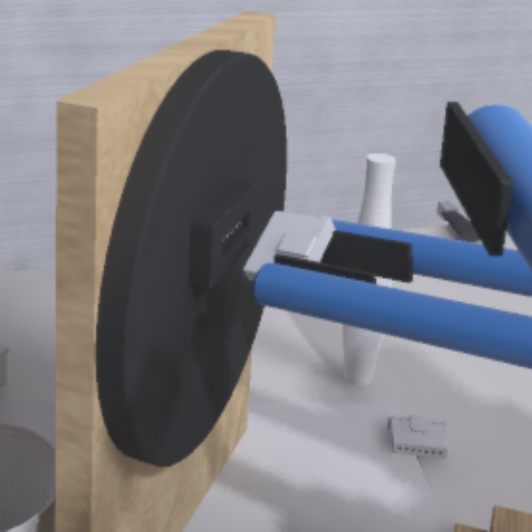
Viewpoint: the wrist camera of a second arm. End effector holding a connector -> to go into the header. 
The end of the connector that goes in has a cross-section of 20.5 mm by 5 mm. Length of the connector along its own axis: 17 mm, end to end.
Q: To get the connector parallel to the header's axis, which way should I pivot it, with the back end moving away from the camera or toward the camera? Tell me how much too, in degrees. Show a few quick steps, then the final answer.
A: Leading end at (262,244)
10 mm back along its center line: (293,250)
If it were straight, that would be at (297,252)
The difference has a component of 2.4 px toward the camera
At about 0.93 px/mm, that's 2.4 / 0.93 = 2.6 mm
Its back end leans asin(2.6 / 10) = 15° that way, so its leading end points away from the camera
Answer: 15 degrees away

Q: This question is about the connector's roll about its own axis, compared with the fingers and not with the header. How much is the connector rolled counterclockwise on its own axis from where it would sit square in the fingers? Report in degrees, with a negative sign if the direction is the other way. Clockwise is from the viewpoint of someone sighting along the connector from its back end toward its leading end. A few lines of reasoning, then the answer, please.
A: Across its leading end, its midline runs from (245,275) to (277,215)
Square in the fingers, that would run from (240,258) to (281,232)
So it's rolled about 32° counterclockwise
Answer: 32

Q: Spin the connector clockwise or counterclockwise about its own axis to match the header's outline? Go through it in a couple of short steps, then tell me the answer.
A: Across its leading end, its midline runs from (245,275) to (277,215)
Matched to the header, that would run from (240,258) to (281,232)
So it's rolled about 32° counterclockwise
Answer: Clockwise

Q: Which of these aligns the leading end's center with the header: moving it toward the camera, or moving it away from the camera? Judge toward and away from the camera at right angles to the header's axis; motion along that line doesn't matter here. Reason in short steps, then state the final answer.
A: Leading end at (262,244), header at (235,234)
Gap along the axis ≈ 10.8 mm
Pushed straight in, it lands at (225,236)
Its miss has a component of 10.1 px toward the camera
Scale that way ≈ 1.11 px/mm
Offset = 10.1 / 1.11 = 9.1 mm
Answer: Away
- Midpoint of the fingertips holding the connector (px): (296,259)
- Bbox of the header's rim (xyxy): [221, 211, 249, 258]
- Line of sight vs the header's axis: 72 degrees
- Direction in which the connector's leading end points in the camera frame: [-0.81, -0.07, 0.59]
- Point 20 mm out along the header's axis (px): (303,249)
